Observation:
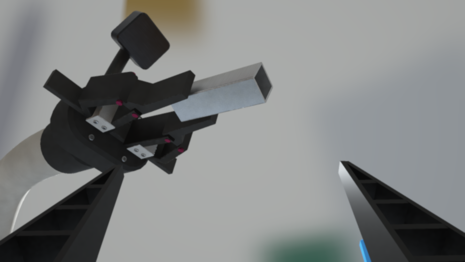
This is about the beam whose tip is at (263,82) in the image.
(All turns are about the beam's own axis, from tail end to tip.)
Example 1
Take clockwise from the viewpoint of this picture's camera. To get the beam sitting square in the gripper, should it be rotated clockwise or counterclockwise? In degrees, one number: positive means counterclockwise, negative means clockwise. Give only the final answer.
17
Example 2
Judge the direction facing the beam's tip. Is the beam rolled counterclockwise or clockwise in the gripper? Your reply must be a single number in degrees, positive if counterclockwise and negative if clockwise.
-17
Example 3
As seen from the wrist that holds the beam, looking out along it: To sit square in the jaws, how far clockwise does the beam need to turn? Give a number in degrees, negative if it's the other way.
17
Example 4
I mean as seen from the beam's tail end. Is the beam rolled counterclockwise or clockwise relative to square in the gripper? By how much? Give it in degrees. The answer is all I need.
17 deg counterclockwise
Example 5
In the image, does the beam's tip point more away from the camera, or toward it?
toward
